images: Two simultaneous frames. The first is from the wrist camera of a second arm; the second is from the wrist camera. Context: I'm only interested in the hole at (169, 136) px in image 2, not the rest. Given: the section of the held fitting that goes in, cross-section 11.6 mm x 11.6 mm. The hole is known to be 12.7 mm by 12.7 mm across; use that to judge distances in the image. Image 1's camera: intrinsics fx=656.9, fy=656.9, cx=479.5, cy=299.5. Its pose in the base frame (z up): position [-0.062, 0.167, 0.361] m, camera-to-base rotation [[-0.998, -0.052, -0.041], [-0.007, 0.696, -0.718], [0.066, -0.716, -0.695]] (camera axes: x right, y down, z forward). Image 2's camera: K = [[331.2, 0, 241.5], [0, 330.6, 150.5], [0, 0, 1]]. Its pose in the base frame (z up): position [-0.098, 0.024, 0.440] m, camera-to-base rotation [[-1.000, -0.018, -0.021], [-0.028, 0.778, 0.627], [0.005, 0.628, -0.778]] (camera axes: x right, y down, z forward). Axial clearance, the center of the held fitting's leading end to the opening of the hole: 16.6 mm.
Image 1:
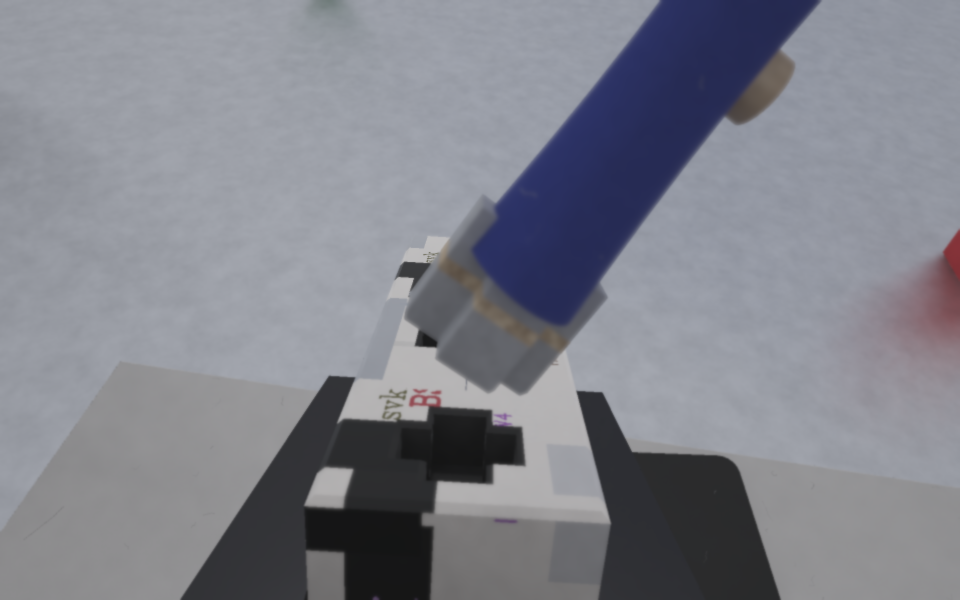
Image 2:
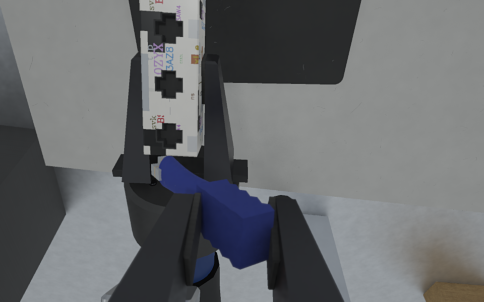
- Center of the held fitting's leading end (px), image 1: [463, 345]
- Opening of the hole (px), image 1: [458, 441]
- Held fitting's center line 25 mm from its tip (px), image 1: [671, 83]
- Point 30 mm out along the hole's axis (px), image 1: [475, 156]
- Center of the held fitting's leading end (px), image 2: [162, 167]
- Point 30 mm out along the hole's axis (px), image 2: [155, 152]
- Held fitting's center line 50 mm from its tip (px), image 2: [212, 205]
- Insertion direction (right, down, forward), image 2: [-0.02, -0.27, 0.96]
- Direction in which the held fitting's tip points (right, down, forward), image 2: [-0.55, -0.24, 0.80]
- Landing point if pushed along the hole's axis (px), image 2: [169, 157]
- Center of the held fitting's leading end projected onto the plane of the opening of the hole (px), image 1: [453, 513]
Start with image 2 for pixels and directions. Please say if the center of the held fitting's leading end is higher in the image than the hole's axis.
No
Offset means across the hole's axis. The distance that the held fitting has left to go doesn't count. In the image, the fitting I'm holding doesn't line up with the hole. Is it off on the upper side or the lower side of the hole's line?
lower
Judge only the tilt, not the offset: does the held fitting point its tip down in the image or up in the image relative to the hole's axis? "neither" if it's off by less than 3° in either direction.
neither
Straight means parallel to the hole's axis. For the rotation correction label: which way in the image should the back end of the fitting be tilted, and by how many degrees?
Left, 32.6°
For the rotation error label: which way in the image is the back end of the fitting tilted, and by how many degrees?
Right, 32.6°
